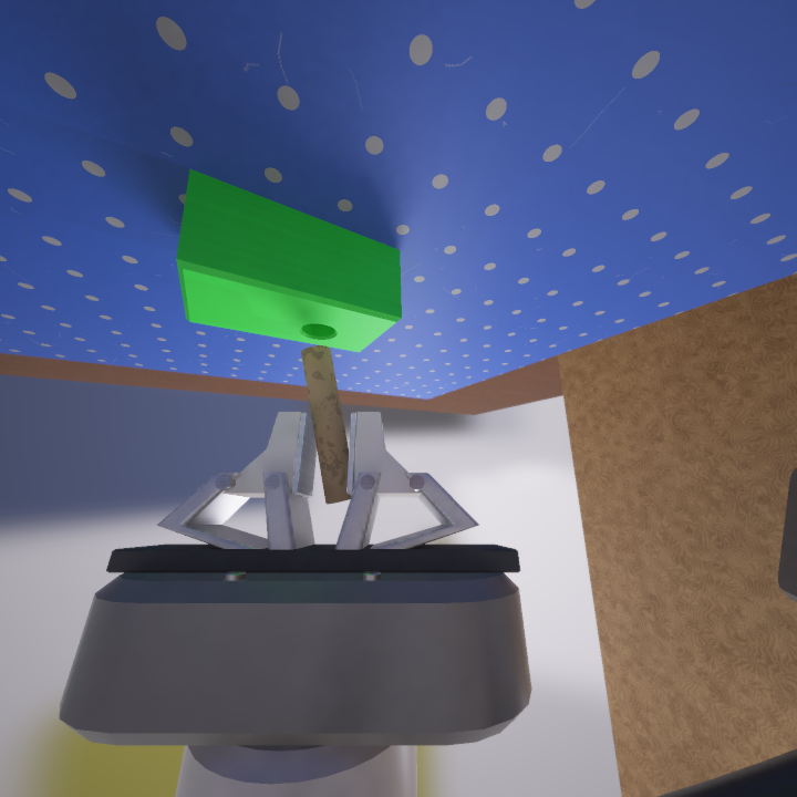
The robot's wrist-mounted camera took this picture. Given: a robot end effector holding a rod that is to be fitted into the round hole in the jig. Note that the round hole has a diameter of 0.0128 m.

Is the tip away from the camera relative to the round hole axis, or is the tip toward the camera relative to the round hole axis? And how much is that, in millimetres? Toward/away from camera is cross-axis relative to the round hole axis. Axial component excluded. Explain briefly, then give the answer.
Tip at [315, 351], round hole at [318, 332]
Gap along the axis ≈ 7.7 mm
Pushed straight in, it lands at [316, 332]
Its miss has a component of 0.8 px away from the camera
Scale that way ≈ 1.06 px/mm
Offset = 0.8 / 1.06 = 0.8 mm
Answer: away, 0.8 mm

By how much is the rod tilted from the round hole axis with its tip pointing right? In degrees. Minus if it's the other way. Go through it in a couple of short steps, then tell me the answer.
Tip at [315, 351]
50 mm back along its center line: [338, 479]
If it were straight, that would be at [311, 482]
The difference has a component of 27.0 px right
At about 2.84 px/mm, that's 27.0 / 2.84 = 9.5 mm
Its back end leans asin(9.5 / 50) = 11° that way, so its tip points left
Answer: -11

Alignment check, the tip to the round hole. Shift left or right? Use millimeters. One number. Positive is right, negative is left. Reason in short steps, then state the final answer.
Tip at [315, 351], round hole at [318, 332]
Gap along the axis ≈ 7.7 mm
Pushed straight in, it lands at [316, 332]
Its miss has a component of 1.9 px left
Scale that way ≈ 2.61 px/mm
Offset = 1.9 / 2.61 = 0.7 mm
Answer: 0.7
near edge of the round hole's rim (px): [318, 325]
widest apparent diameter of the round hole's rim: 33 px
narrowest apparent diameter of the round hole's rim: 13 px
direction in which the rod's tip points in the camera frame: [-0.21, -0.96, 0.17]
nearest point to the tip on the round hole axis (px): [317, 350]
